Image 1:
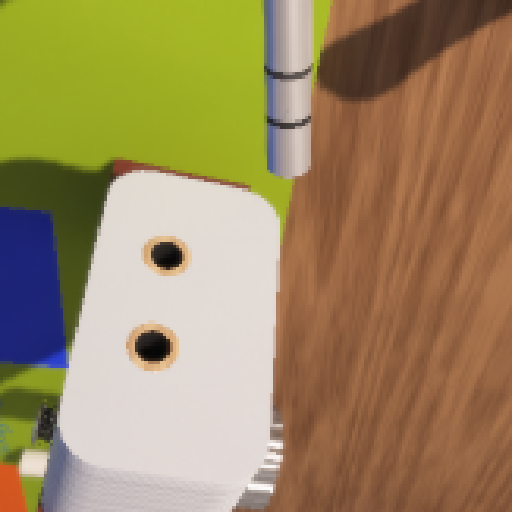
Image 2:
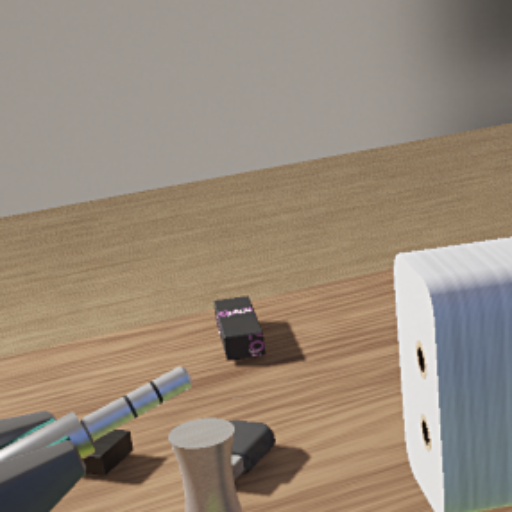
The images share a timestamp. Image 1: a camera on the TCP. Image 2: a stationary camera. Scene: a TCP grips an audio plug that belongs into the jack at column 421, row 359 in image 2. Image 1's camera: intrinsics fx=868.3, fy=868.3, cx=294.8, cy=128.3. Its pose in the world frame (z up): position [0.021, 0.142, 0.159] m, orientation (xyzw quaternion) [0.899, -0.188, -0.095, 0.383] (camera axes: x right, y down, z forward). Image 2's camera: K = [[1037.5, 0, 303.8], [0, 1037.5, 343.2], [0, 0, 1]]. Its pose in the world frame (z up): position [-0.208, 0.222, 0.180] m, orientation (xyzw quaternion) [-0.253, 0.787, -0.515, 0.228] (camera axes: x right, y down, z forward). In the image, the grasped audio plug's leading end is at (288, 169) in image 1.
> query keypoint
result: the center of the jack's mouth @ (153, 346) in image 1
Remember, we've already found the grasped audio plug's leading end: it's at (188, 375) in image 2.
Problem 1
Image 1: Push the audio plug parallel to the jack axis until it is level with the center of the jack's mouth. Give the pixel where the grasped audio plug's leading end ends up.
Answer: (202, 362)

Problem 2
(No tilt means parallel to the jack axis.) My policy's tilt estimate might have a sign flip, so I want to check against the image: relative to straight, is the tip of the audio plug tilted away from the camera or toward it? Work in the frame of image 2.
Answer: The tip is tilted away from the camera.

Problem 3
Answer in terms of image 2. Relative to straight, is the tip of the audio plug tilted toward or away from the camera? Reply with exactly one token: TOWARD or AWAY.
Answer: AWAY

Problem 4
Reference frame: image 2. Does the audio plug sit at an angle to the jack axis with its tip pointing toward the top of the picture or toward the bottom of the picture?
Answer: up

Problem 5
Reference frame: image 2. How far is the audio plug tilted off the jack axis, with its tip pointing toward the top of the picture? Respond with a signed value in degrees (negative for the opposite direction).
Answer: 19

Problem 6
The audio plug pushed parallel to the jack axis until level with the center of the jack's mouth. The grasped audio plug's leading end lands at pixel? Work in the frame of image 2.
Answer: (410, 340)

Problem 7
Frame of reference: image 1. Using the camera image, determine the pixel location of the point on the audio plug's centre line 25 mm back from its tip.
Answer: (287, 9)

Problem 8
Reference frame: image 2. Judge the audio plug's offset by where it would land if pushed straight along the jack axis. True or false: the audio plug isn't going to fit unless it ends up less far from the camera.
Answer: True

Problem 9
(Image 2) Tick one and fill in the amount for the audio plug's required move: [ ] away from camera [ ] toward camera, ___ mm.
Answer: Toward camera, 8 mm

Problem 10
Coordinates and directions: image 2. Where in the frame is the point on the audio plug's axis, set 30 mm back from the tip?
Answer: (83, 431)

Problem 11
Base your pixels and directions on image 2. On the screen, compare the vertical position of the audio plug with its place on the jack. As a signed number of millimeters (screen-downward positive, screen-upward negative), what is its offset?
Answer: -5 mm

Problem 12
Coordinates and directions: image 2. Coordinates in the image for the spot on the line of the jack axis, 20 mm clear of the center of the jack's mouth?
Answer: (345, 371)

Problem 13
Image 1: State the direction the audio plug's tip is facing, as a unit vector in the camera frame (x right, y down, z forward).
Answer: [0.00, 0.84, 0.54]
